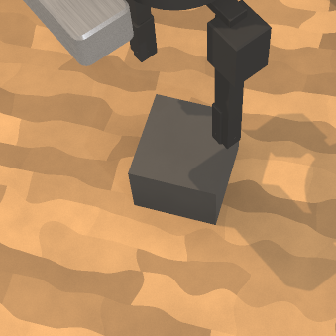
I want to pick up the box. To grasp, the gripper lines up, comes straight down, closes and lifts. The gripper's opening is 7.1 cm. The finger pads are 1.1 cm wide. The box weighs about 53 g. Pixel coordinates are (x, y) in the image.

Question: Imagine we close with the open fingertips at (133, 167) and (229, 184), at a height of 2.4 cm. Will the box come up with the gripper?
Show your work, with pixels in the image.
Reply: Way in: clear.
The fingers overlap it by 2.6 cm from their tips.
Width at the pads: 6.3 cm
Once gripped, the pads press on it head-on.
Weight: about 53 g
Center of mass: (186, 160), 1.2 cm horizontally from the middle of where it's gripped
The pads can hold that.
Answer: Yes
